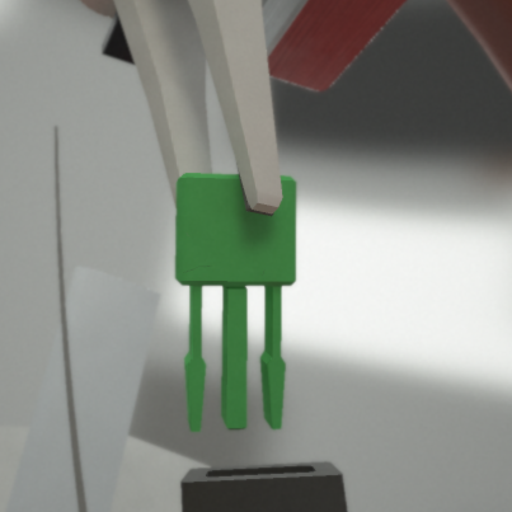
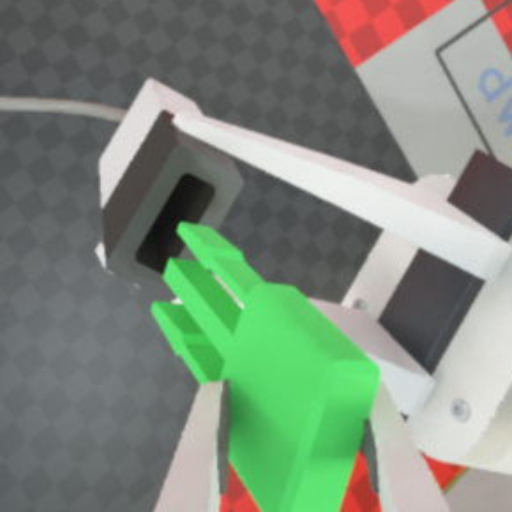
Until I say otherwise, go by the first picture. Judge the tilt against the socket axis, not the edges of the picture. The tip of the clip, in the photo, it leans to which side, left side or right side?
left

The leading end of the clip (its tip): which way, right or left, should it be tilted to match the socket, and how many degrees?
Right, 5.2°

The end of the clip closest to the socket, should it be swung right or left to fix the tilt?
It should be swung right.

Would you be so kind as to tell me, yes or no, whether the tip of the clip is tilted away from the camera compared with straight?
Yes

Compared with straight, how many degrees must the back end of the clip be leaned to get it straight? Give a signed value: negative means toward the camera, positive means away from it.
+15.4°

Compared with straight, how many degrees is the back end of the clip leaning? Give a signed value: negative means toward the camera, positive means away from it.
-15.4°

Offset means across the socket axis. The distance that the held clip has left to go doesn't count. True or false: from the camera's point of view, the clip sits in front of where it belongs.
True

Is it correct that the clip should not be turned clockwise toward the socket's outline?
No

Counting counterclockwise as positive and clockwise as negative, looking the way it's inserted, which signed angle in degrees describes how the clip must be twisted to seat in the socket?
-11.8°

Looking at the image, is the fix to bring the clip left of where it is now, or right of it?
The fix is to bring it right.

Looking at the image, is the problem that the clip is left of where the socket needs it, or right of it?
It's left of it.

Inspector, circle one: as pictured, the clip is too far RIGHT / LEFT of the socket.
Left

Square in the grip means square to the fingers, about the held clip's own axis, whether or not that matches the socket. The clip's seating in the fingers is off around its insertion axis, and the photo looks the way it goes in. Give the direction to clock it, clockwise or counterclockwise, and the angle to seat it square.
counterclockwise, 25.6°

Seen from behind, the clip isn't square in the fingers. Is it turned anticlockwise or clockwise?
clockwise

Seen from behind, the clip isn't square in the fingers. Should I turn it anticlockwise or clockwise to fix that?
anticlockwise
